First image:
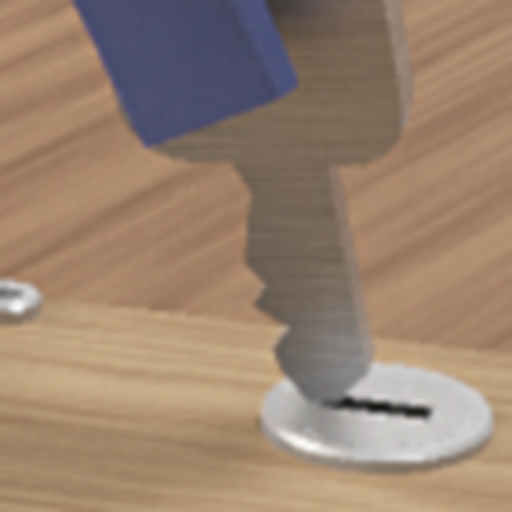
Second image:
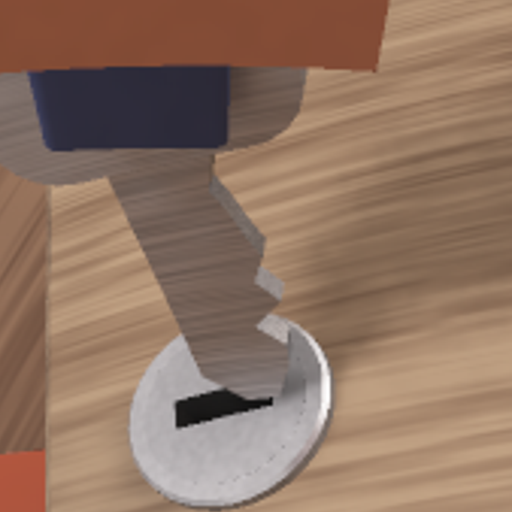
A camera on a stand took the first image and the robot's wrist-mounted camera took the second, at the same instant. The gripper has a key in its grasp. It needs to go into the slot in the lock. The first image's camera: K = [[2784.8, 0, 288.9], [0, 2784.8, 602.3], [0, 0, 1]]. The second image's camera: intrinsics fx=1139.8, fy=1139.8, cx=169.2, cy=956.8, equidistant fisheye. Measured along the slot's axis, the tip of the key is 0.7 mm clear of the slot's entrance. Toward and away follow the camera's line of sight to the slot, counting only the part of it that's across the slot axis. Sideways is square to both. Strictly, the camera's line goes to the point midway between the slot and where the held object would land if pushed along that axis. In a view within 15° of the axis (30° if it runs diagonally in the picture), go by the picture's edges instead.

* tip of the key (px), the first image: [326, 392]
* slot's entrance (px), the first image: [377, 407]
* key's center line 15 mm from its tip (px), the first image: [292, 232]
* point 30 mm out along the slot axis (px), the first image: [398, 8]
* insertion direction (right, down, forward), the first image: [-0.03, 0.88, 0.46]
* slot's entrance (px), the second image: [222, 403]
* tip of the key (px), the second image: [266, 388]
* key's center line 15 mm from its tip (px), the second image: [202, 235]
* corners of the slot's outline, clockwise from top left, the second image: [174, 401], [271, 376], [273, 405], [176, 429]
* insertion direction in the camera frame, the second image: [0.47, 0.00, 0.88]
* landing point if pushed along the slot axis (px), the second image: [269, 391]
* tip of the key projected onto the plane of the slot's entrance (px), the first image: [326, 400]
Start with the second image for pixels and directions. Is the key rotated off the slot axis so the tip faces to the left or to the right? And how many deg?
17° left
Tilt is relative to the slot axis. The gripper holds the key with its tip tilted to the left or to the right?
The tip is tilted to the left.
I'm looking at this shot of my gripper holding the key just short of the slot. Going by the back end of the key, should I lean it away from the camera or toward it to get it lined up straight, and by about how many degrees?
Toward the camera, 12°
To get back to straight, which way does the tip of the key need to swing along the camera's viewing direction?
Away from the camera
